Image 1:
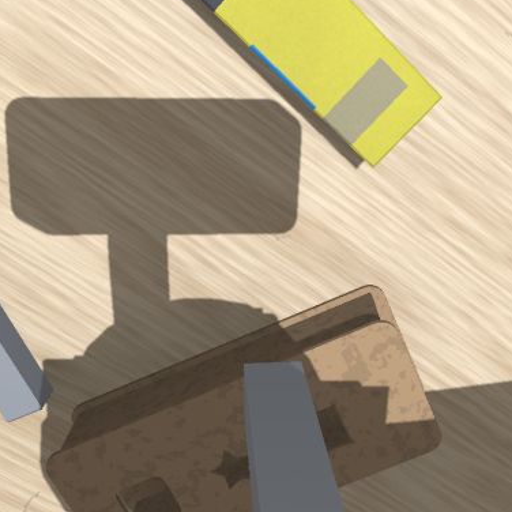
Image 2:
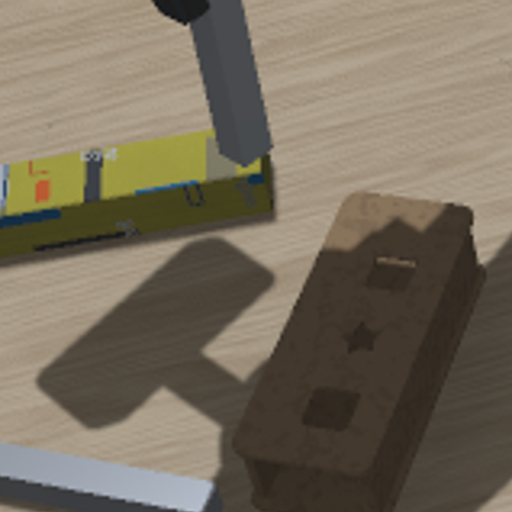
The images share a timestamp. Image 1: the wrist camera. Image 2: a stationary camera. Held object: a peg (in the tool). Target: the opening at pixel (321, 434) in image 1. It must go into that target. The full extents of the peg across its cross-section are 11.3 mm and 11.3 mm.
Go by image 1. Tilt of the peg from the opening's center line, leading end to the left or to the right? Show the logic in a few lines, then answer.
Leading end at [272, 386]
30 mm back along its center line: [287, 468]
If it were straight, that would be at [269, 474]
The difference has a component of 17.7 px to the right
At about 6.15 px/mm, that's 17.7 / 6.15 = 2.9 mm
Its rear end leans asin(2.9 / 30) = 6° that way, so its leading end points to the left
=> Left

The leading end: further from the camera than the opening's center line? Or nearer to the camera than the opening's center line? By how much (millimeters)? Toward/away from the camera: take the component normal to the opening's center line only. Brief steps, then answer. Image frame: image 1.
Image 1: leading end at [272, 386], opening at [321, 434]
Image 2: leading end at [246, 152], opening at [390, 272]
Let g be the gap along the axis, d the offset away from image 1's camera, and s the offset to the right in image 1
s ≈ -10.9 mm
In image 1 it looks -10.3 mm out along the axis: 0.53 g + 0.85 d + 0.04 s = -10.3
In image 2 it looks 44.7 mm out along the axis: 0.68 g - 0.57 d + 0.46 s = 44.7
Solving: g = 41.6 mm, d = -37.6 mm
=> Nearer, 37.6 mm

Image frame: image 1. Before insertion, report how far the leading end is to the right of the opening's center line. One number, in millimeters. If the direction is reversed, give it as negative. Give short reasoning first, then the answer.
Leading end at [272, 386], opening at [321, 434]
Gap along the axis ≈ 41.4 mm
Pushed straight in, it lands at [274, 308]
Its miss has a component of 41.3 px to the left
Scale that way ≈ 3.8 px/mm
Offset = 41.3 / 3.8 = 10.9 mm
=> -10.9

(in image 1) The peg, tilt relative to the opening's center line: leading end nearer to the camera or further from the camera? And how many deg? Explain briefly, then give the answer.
Leading end at [272, 386]
30 mm back along its center line: [287, 468]
If it were straight, that would be at [269, 474]
The difference has a component of 4.9 px nearer to the camera
At about 5.18 px/mm, that's 4.9 / 5.18 = 0.9 mm
Its rear end leans asin(0.9 / 30) = 2° that way, so its leading end points further from the camera
=> Further, 2 degrees

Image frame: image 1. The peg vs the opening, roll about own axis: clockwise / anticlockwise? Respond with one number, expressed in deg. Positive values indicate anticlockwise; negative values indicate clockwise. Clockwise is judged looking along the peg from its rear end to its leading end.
-25
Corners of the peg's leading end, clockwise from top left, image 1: [247, 365], [297, 363], [296, 407], [247, 409]
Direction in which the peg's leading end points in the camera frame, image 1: [-0.17, -0.32, 0.93]
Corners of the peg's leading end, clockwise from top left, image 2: [223, 155], [248, 137], [270, 150], [245, 168]
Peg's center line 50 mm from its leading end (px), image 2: [216, 17]
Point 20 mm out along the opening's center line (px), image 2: [378, 227]
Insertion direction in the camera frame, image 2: [0.12, 0.71, 0.69]
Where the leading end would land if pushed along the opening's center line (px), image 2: [275, 246]

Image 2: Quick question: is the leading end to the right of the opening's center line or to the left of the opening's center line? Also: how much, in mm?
Left, 31.2 mm

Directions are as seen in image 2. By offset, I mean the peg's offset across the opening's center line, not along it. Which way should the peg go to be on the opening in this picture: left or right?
right
